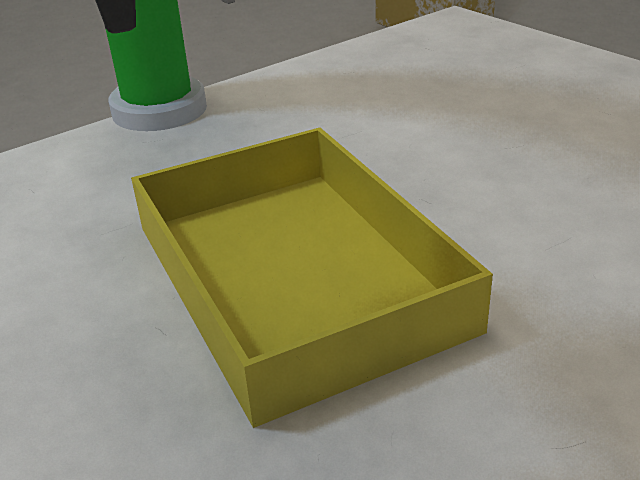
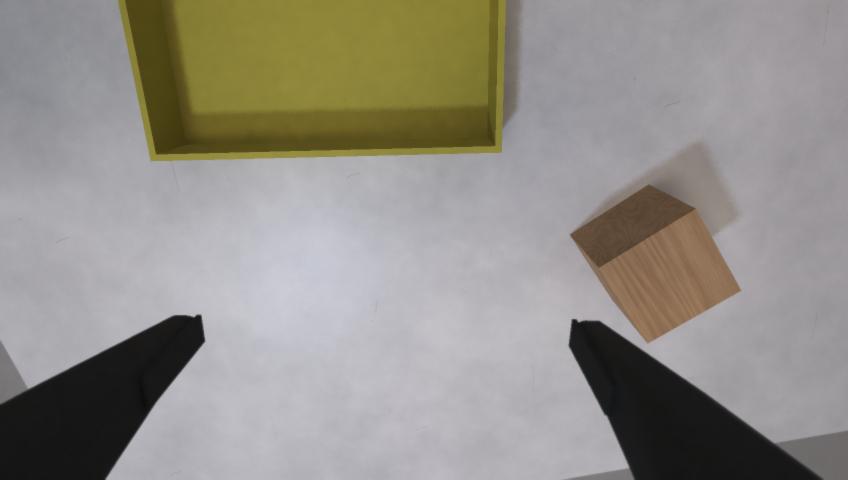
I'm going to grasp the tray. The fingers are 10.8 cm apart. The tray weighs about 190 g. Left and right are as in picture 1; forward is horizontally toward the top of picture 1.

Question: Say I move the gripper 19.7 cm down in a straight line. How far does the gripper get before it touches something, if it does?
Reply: All the way
